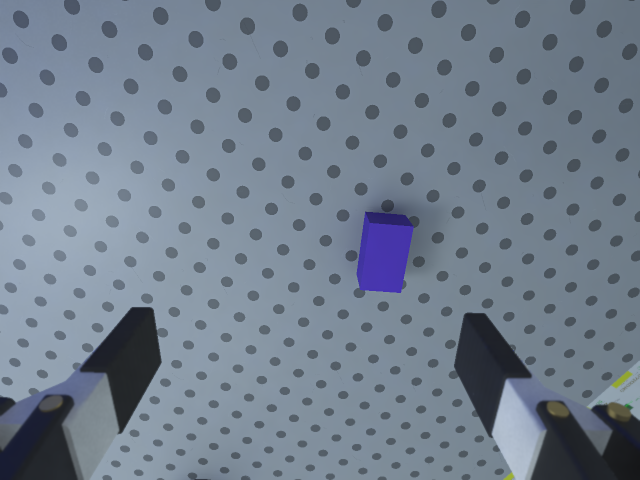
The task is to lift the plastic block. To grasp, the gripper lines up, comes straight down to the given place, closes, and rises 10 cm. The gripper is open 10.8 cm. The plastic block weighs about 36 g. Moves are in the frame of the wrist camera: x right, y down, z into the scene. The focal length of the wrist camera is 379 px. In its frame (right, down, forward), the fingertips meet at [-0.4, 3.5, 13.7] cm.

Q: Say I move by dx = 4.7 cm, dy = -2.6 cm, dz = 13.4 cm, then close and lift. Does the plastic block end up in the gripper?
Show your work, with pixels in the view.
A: Open fingertips: [305, 251] and [456, 254]
Their height above the table: 2.0 cm
Way in: clear.
The fingers overlap it by 0.6 cm from their tips.
Width at the pads: 3.0 cm
Once gripped, the pads press on it head-on.
Weight: about 36 g
Center of mass: [382, 252], 0.2 cm horizontally from the middle of where it's gripped
The pads can hold that.
Answer: Yes.

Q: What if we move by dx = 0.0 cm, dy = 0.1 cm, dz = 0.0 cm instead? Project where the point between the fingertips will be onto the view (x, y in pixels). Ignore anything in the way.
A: [309, 340]

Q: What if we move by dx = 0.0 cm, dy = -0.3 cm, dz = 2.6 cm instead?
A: [311, 315]
